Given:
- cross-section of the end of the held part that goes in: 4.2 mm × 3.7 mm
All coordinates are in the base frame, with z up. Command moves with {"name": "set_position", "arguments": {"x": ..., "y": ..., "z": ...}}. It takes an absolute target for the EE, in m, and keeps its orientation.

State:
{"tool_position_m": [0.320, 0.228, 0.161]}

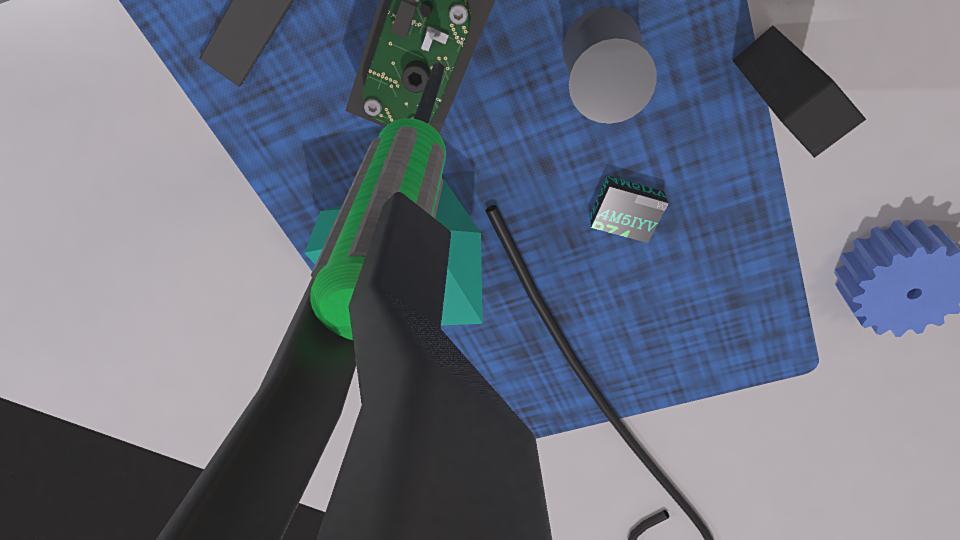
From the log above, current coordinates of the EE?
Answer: [0.320, 0.228, 0.161]
